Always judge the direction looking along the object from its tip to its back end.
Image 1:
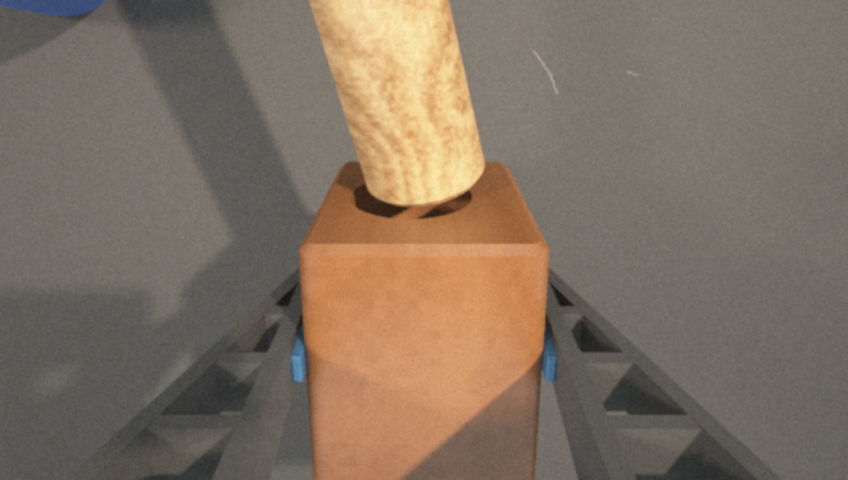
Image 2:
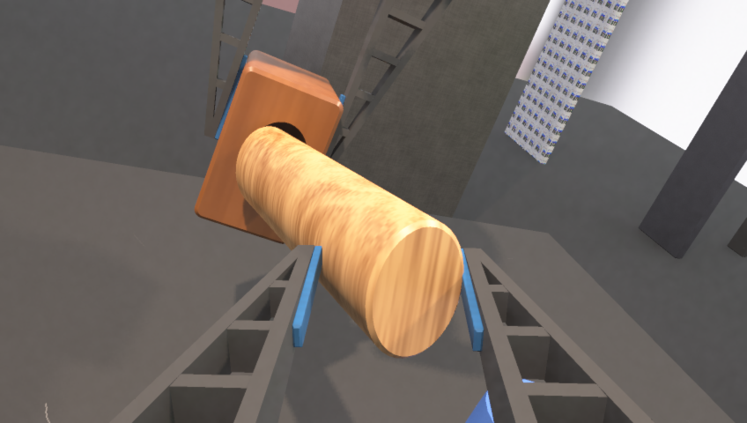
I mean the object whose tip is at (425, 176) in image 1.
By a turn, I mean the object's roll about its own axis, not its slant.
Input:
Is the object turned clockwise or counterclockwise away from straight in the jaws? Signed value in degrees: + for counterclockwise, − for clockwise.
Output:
9
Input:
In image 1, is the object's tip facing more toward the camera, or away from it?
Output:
Away
